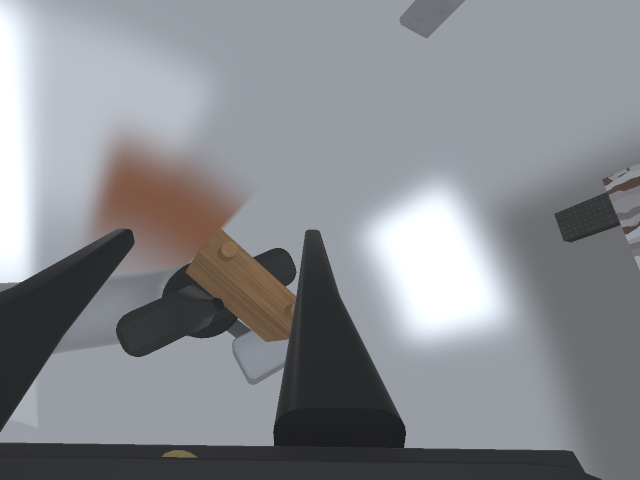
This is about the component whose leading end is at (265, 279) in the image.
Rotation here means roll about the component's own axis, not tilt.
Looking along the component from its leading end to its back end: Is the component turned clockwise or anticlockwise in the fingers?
Anticlockwise

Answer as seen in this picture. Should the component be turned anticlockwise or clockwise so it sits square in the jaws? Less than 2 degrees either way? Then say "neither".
Clockwise

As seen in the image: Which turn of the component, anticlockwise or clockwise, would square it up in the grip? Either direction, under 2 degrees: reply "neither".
Clockwise

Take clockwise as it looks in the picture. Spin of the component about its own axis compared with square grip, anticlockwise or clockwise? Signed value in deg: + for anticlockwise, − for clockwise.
24
